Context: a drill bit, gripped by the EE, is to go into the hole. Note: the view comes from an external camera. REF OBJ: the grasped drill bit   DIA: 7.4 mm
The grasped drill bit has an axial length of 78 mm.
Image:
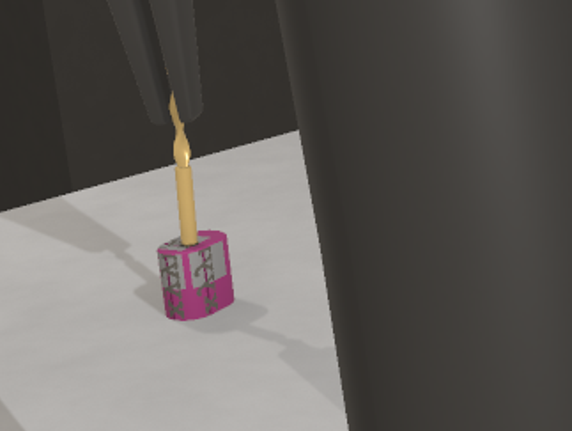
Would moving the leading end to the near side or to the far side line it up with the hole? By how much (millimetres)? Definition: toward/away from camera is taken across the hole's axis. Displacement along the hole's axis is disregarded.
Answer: Hard to tell from this view: somewhere between 9 mm to the near side and 3 mm to the far side. A closer look or another angle would help.

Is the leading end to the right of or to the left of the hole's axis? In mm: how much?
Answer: 0 mm

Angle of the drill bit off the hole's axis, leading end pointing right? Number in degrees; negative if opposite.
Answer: -2

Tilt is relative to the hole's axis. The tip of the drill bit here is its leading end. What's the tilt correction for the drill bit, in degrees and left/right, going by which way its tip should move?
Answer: 2° right

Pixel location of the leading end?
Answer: (189, 243)

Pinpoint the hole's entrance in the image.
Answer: (189, 244)

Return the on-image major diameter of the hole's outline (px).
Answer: 20

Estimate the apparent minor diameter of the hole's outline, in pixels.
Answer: 6

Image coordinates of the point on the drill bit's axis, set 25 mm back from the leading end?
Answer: (184, 188)

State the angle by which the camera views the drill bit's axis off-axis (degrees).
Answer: 77

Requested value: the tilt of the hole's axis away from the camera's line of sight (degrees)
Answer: 74

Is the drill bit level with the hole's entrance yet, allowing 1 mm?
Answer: yes

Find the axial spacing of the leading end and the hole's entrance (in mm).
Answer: 0

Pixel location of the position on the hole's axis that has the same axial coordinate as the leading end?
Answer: (189, 243)

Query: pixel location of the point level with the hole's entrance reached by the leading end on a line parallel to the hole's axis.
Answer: (189, 244)
